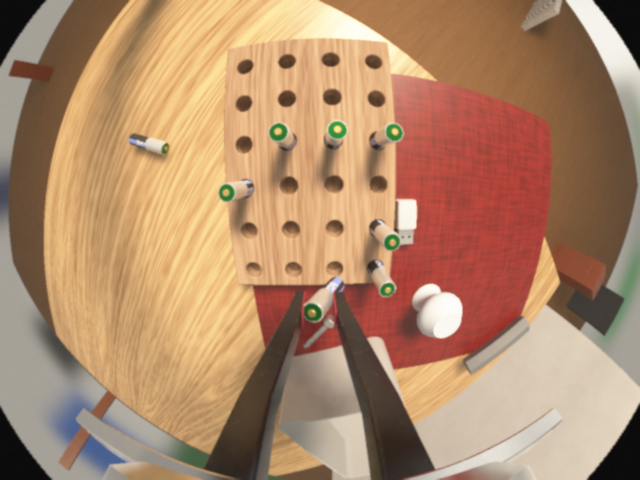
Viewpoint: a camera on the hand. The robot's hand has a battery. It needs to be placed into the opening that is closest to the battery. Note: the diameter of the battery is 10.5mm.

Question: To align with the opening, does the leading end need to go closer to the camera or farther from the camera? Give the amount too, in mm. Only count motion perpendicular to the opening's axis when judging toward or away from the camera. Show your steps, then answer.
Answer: Leading end at (336, 284), opening at (334, 269)
Gap along the axis ≈ 16.8 mm
Pushed straight in, it lands at (334, 273)
Its miss has a component of 3.8 px farther from the camera
Scale that way ≈ 1.29 px/mm
Offset = 3.8 / 1.29 = 2.9 mm
=> 2.9 mm closer
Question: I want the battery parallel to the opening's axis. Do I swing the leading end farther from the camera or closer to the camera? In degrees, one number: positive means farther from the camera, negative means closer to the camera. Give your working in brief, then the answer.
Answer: Leading end at (336, 284)
30 mm back along its center line: (321, 301)
If it were straight, that would be at (340, 311)
The difference has a component of 10.0 px closer to the camera
At about 1.59 px/mm, that's 10.0 / 1.59 = 6.3 mm
Its tail end leans asin(6.3 / 30) = 12° that way, so its leading end points farther from the camera
=> -12
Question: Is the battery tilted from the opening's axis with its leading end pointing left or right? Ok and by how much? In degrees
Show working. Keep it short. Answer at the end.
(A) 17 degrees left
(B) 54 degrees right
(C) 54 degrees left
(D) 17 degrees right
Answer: Leading end at (336, 284)
30 mm back along its center line: (321, 301)
If it were straight, that would be at (340, 311)
The difference has a component of 16.9 px left
At about 1.94 px/mm, that's 16.9 / 1.94 = 8.7 mm
Its tail end leans asin(8.7 / 30) = 17° that way, so its leading end points right
=> D
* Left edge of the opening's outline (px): (326, 270)
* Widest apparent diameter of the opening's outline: 17 px
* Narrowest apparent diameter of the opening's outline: 15 px
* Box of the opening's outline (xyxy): [326, 261, 343, 277]
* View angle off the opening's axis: 25 degrees
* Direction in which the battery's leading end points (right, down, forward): [0.32, -0.10, 0.94]
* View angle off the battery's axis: 23 degrees
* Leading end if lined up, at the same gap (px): (336, 280)
